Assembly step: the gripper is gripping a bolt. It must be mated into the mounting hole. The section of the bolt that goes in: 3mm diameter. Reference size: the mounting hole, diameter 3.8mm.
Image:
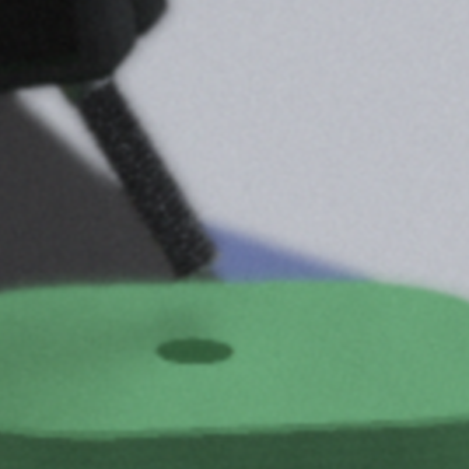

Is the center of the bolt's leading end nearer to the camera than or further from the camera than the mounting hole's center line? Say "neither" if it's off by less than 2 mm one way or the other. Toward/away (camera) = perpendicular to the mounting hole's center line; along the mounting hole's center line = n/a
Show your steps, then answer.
Tip at (199, 269), mounting hole at (194, 351)
Gap along the axis ≈ 2.1 mm
Pushed straight in, it lands at (199, 308)
Its miss has a component of 43.0 px further from the camera
Scale that way ≈ 6.46 px/mm
Offset = 43.0 / 6.46 = 6.7 mm
So: Further
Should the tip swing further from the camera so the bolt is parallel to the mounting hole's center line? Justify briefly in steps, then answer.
If it were straight, the bolt would be seen about 73° from end-on
It's seen about 80° from end-on
Its back end leans 80 - 73 = 7° further from the camera, so its tip points nearer to the camera
So: Yes
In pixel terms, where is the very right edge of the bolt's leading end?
(225, 255)
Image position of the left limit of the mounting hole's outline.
(155, 350)
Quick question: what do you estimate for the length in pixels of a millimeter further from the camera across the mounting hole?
6.8
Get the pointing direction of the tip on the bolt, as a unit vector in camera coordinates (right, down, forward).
[0.48, 0.85, 0.20]
